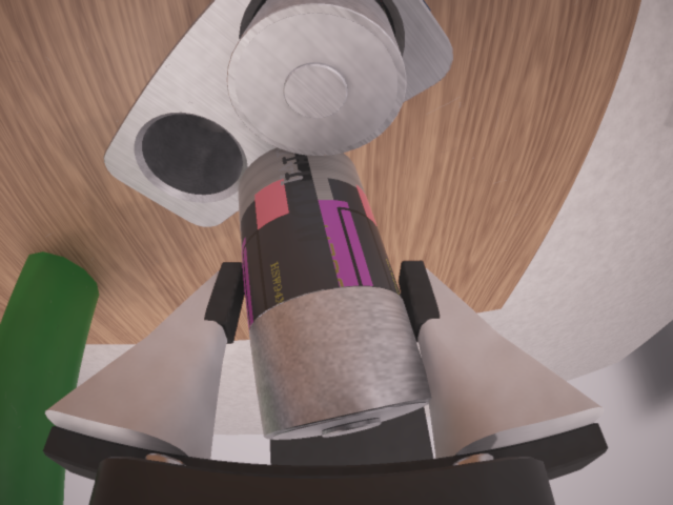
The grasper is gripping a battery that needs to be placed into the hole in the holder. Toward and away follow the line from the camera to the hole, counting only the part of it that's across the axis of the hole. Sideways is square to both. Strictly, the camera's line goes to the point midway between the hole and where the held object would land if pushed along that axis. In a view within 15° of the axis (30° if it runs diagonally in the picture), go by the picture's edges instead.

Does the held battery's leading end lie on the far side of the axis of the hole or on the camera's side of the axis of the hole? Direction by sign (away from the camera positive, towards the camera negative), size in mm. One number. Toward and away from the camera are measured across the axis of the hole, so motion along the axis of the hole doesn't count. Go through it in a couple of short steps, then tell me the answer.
Tip at [298, 189], hole at [189, 162]
Gap along the axis ≈ 13.3 mm
Pushed straight in, it lands at [302, 157]
Its miss has a component of 35.1 px towards the camera
Scale that way ≈ 2.39 px/mm
Offset = 35.1 / 2.39 = 14.7 mm
So: -14.7
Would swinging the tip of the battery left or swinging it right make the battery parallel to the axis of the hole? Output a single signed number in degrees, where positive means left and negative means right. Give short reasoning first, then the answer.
Tip at [298, 189]
50 mm back along its center line: [338, 371]
If it were straight, that would be at [281, 375]
The difference has a component of 49.9 px right
At about 4.8 px/mm, that's 49.9 / 4.8 = 10.4 mm
Its rear end leans asin(10.4 / 50) = 12° that way, so its tip points left
So: -12
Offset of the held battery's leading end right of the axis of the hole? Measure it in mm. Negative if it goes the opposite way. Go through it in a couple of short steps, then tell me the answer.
Tip at [298, 189], hole at [189, 162]
Gap along the axis ≈ 13.3 mm
Pushed straight in, it lands at [302, 157]
Its miss has a component of 108.3 px right
Scale that way ≈ 3.23 px/mm
Offset = 108.3 / 3.23 = 33.5 mm
So: 33.5
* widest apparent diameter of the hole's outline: 106 px
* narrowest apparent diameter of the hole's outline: 76 px
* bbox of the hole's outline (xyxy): [139, 118, 241, 198]
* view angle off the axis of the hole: 46°
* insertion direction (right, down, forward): [0.01, -0.83, 0.56]
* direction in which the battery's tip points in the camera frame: [-0.21, -0.82, 0.54]
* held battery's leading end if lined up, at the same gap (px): [176, 193]
